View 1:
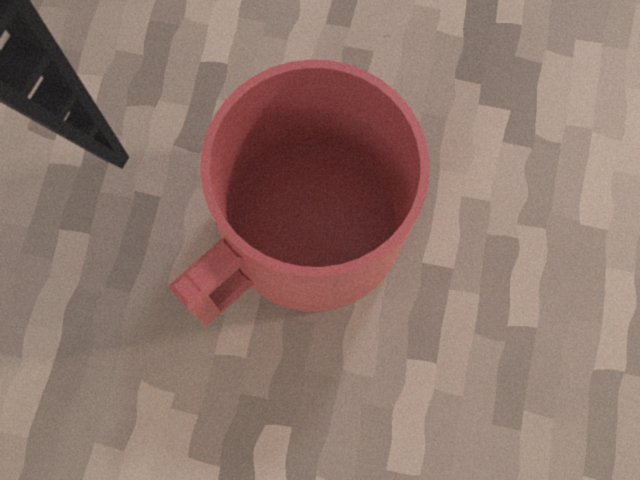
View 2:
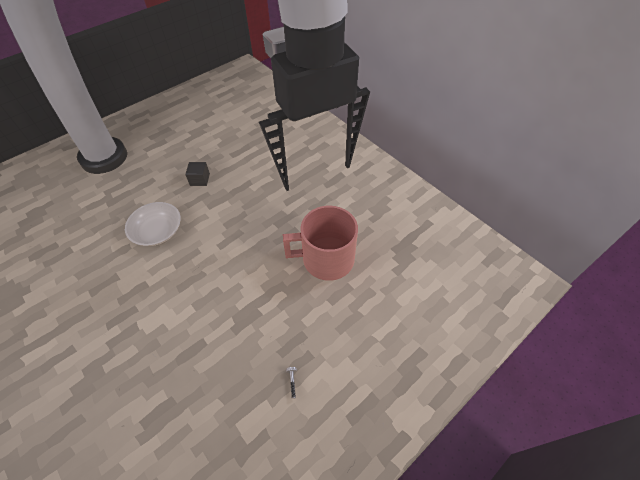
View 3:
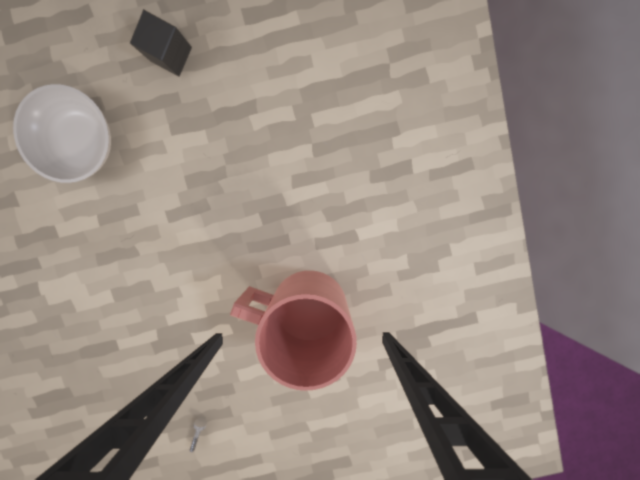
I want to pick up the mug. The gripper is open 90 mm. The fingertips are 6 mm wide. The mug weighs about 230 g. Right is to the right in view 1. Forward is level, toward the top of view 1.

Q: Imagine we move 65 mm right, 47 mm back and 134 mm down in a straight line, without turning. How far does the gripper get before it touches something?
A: About 79 mm
